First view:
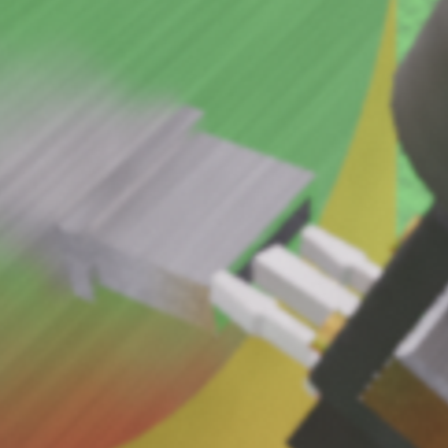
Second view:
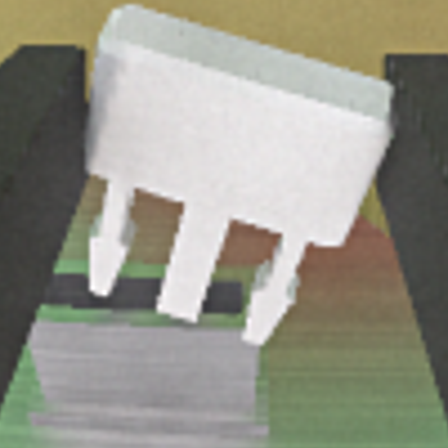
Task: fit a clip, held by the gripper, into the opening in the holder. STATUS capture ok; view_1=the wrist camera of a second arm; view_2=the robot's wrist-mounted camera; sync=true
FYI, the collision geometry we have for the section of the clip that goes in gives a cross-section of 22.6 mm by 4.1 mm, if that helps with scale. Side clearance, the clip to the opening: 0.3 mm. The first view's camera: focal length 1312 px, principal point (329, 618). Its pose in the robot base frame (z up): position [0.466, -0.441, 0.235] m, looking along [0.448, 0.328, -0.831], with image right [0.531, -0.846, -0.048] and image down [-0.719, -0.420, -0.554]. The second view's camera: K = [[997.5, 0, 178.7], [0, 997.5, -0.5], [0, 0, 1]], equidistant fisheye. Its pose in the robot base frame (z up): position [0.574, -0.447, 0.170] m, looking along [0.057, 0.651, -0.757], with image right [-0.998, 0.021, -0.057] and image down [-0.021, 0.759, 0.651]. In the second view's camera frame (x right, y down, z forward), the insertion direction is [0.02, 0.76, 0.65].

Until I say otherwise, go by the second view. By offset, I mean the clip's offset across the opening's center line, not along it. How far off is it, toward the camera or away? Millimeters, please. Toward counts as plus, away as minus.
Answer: +3.2 mm
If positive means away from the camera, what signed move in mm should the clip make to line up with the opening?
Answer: +3.2 mm
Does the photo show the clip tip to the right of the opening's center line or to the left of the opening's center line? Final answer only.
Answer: Right
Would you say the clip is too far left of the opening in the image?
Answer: No
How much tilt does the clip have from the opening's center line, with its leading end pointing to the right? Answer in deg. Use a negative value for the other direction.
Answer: -11
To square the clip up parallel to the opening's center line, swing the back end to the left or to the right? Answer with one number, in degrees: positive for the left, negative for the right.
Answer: 11
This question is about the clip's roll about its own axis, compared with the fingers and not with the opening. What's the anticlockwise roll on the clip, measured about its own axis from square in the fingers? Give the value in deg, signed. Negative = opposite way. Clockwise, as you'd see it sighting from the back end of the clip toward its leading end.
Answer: -12
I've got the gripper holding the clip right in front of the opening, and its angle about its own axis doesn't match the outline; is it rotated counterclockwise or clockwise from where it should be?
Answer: It's rotated 12° clockwise from where it should be.
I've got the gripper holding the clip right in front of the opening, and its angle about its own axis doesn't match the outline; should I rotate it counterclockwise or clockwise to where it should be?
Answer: Rotate it 12° counterclockwise.
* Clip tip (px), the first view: (262, 262)
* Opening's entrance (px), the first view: (267, 253)
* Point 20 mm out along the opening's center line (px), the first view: (386, 300)
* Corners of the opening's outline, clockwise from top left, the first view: (310, 193), (311, 219), (223, 315), (219, 289)
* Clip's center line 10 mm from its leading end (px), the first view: (314, 296)
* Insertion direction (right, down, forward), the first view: [-0.85, -0.42, 0.33]
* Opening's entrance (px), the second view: (142, 294)
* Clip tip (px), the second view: (179, 304)
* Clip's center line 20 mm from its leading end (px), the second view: (214, 191)
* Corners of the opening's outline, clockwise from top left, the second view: (46, 272), (243, 280), (243, 315), (41, 306)
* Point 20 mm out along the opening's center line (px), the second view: (133, 187)
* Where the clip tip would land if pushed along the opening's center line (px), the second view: (180, 315)
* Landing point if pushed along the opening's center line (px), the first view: (248, 257)
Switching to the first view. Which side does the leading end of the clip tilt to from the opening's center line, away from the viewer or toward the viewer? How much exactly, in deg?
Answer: 5° away
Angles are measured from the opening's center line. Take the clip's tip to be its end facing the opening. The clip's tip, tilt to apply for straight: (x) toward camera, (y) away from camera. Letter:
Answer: x
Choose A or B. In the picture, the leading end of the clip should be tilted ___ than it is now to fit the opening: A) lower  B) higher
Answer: A
